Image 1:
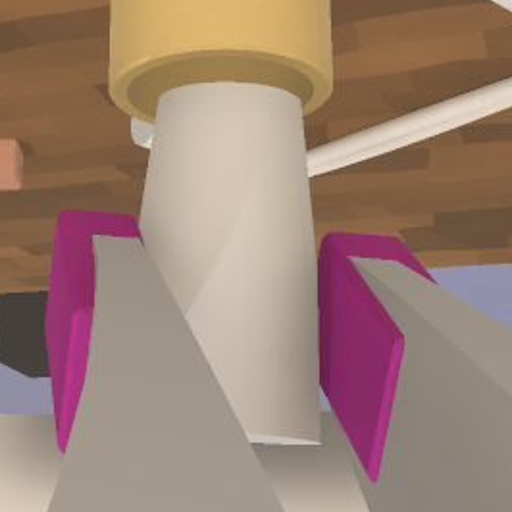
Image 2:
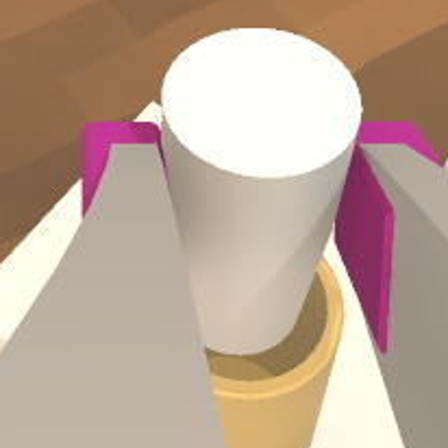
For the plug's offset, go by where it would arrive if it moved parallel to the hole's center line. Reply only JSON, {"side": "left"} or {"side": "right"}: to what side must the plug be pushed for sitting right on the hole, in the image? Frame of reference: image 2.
{"side": "right"}

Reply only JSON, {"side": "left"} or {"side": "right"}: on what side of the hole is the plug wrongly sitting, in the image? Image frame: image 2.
{"side": "left"}

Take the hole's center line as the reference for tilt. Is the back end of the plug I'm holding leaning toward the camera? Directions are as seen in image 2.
No.

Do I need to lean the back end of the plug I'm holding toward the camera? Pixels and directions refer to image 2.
Yes.
